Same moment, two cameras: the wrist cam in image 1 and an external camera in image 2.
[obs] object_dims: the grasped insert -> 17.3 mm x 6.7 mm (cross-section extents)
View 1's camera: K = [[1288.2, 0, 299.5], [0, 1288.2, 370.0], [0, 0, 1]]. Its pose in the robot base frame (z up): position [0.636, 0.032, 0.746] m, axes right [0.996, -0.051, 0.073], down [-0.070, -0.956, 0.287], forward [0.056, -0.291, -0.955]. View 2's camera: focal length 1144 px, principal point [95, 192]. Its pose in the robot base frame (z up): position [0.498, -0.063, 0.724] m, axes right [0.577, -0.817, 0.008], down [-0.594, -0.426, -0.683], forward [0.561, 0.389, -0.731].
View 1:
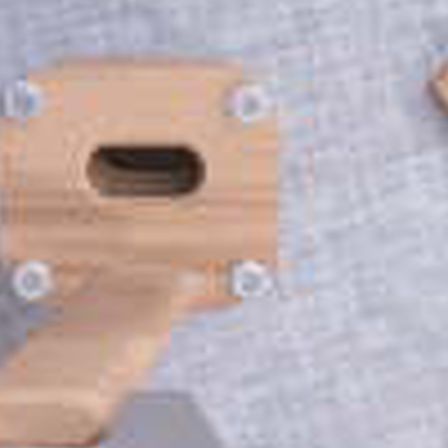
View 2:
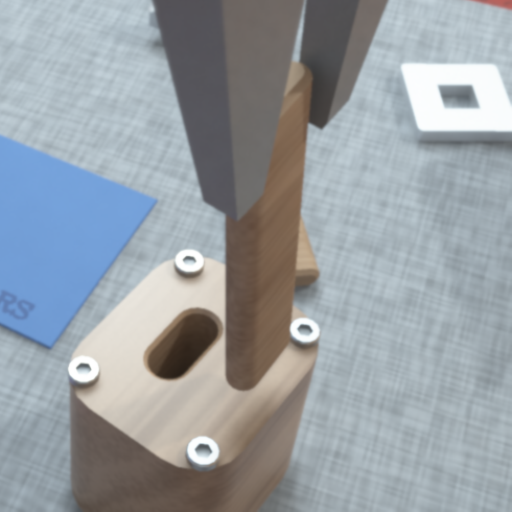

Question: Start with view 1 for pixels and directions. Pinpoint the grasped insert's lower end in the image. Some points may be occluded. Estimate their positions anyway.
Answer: [147, 282]
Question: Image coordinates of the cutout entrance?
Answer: [143, 172]
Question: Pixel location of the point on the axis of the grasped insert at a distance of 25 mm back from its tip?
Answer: [119, 316]
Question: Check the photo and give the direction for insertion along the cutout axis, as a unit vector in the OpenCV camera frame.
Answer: [-0.07, -0.29, 0.96]
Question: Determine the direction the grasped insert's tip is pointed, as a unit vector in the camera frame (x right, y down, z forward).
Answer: [0.05, -0.26, 0.96]
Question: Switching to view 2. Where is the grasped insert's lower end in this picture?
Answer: [257, 359]
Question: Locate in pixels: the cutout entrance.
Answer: [183, 343]
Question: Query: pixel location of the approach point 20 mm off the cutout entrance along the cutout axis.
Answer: [190, 283]
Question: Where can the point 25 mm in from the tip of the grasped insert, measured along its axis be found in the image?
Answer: [260, 289]
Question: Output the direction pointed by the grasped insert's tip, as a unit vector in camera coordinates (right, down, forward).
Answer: [0.09, 0.62, 0.78]
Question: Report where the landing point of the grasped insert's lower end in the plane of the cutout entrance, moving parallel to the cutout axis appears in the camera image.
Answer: [253, 384]
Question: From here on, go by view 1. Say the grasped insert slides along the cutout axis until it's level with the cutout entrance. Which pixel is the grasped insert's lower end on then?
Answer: [149, 271]
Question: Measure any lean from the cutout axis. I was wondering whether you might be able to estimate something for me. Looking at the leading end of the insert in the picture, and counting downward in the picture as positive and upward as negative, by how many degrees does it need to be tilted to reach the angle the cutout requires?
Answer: -2°
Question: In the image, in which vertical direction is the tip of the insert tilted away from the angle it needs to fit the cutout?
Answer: Down
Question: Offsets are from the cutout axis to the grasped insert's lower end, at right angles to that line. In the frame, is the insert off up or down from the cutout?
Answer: down
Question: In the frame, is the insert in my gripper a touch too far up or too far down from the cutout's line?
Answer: down
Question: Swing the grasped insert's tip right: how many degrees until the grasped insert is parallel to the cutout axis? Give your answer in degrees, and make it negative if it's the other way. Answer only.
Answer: -7
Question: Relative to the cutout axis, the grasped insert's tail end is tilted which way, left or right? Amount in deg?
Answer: 7 degrees left
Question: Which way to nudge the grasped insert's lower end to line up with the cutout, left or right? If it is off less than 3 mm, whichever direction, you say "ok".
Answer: ok
